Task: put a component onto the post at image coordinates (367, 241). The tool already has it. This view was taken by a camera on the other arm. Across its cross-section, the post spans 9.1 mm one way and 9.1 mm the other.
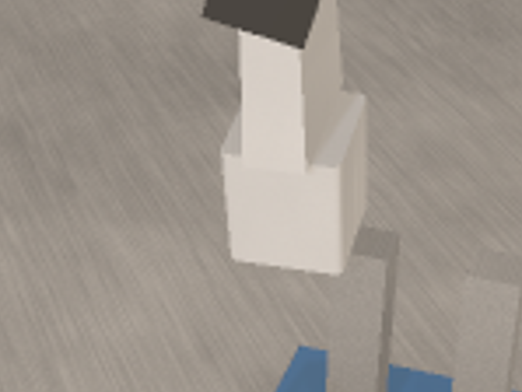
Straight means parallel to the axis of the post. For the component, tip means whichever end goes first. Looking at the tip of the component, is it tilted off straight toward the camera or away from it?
Away

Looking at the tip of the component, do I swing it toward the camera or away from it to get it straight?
Toward

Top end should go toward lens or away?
away

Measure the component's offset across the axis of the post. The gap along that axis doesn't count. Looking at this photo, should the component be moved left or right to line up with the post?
It should be moved right.

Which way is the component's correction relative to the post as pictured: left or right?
Right

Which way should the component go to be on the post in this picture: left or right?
right

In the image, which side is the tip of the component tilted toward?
Right

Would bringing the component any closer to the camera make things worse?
Yes

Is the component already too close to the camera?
Yes
